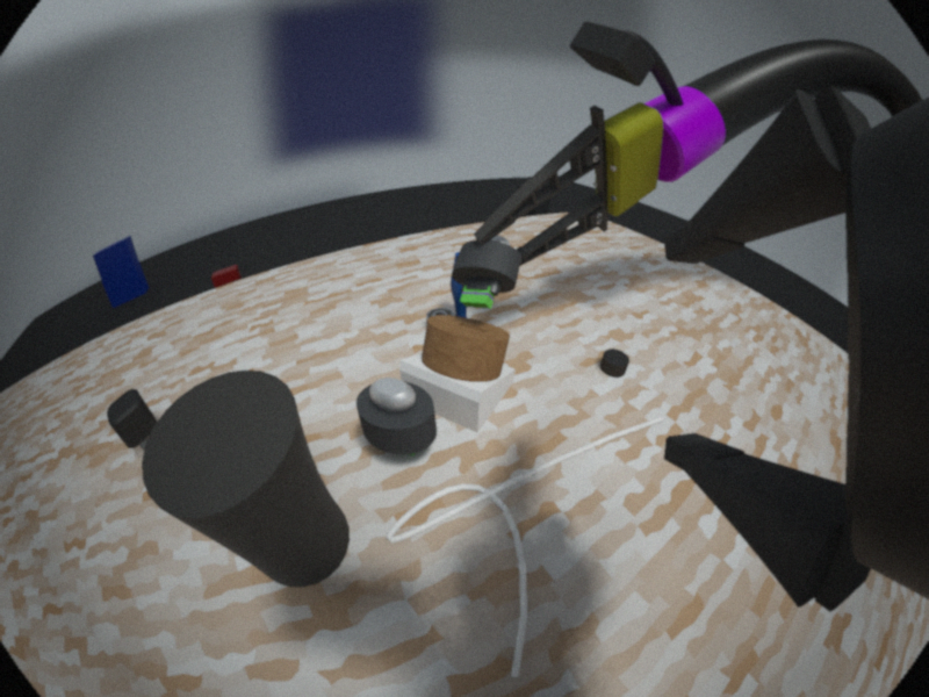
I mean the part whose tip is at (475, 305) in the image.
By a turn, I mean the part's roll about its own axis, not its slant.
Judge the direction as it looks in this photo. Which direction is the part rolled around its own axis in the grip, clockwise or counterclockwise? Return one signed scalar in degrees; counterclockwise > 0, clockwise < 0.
8
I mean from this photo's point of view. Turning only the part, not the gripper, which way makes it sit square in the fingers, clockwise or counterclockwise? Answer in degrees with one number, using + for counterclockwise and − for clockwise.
-8
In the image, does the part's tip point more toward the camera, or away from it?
Toward
